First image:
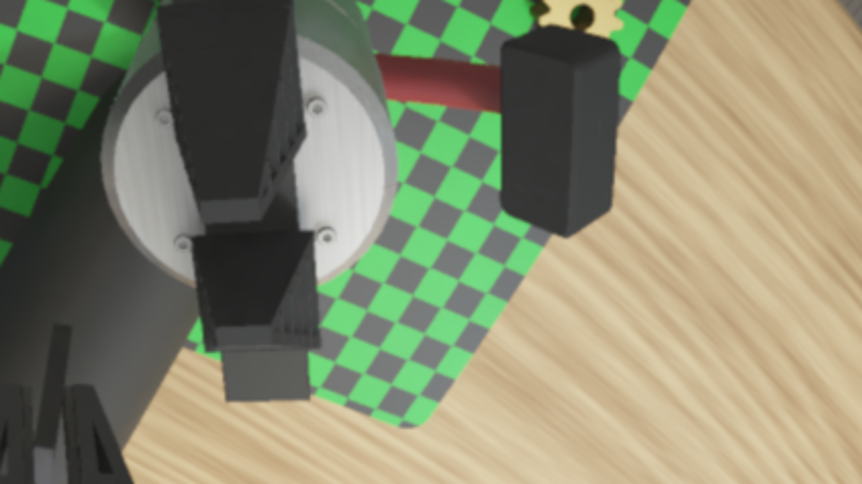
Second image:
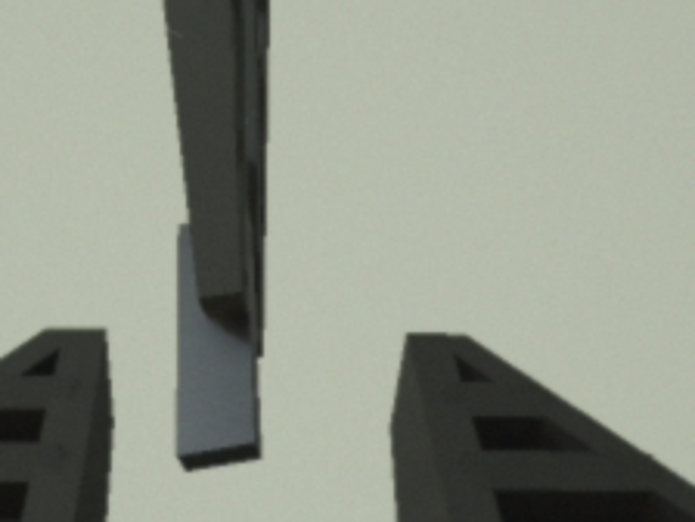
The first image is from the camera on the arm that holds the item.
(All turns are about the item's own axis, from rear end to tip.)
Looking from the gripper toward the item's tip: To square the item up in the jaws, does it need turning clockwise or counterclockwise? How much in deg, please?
5 degrees counterclockwise
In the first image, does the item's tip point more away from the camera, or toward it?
away
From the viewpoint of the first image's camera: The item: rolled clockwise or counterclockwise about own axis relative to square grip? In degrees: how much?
5 degrees clockwise
